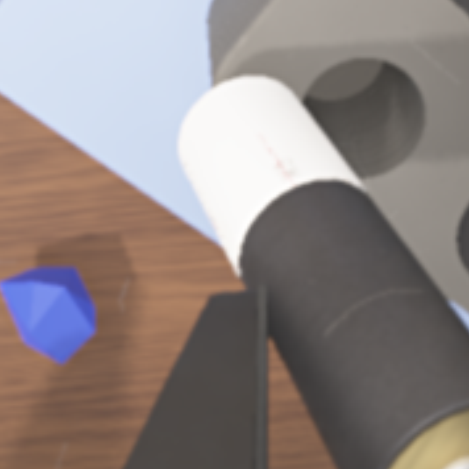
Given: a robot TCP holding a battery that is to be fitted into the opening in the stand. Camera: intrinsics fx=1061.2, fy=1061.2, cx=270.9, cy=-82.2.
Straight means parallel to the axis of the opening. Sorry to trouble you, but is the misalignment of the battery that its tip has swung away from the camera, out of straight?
No
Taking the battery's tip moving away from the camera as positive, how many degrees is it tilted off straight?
-13°
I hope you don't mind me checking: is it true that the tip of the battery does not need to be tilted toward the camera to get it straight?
Yes
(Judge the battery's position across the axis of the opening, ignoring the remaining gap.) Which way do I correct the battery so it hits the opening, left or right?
right
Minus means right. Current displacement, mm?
19.8 mm
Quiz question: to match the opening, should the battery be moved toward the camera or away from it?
Away from it
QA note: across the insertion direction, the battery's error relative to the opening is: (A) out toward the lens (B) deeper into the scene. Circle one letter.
A
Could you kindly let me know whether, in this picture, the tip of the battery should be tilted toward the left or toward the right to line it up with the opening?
The tip should be tilted toward the right.
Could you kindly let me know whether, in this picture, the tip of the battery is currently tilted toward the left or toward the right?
The tip is tilted toward the left.
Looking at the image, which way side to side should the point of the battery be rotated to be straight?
Right
